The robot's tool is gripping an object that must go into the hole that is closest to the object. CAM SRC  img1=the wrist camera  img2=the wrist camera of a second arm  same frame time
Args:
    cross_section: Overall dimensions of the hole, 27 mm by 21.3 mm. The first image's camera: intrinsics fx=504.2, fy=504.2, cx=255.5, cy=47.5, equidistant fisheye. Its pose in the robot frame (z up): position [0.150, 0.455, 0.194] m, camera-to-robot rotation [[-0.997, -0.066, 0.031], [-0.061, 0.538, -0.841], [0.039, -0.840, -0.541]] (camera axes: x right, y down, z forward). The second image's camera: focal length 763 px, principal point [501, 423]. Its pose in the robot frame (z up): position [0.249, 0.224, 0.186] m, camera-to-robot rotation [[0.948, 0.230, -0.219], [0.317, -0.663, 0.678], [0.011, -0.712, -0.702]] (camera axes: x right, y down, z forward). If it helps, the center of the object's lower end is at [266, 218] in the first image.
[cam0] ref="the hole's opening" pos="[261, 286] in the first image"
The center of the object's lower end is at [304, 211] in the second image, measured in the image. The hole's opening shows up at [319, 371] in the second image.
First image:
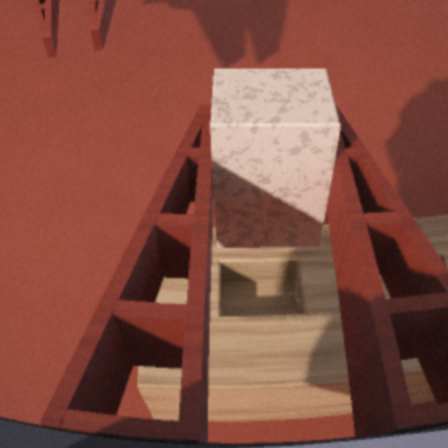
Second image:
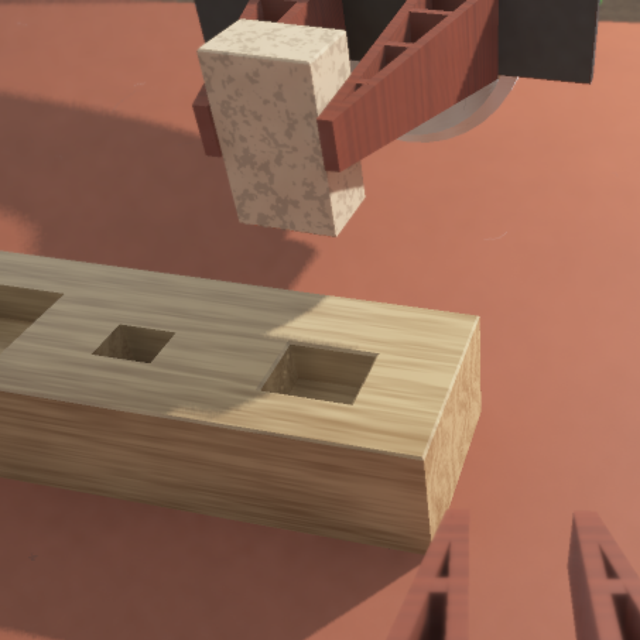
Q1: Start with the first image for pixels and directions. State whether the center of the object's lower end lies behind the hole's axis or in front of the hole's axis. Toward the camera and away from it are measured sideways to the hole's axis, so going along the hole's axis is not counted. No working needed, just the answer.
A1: in front
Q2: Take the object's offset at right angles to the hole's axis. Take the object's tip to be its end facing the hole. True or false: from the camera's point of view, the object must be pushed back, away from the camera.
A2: True
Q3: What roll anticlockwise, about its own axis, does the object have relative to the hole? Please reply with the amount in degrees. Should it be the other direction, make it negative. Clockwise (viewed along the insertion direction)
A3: -1
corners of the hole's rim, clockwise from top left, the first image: [220, 261], [297, 259], [304, 311], [221, 314]
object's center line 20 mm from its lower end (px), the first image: [269, 164]
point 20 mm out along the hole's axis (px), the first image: [264, 254]
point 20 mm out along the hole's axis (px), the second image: [307, 314]
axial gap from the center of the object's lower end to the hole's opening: 47.2 mm
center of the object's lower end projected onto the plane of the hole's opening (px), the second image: [331, 357]
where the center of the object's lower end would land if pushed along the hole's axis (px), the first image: [258, 303]
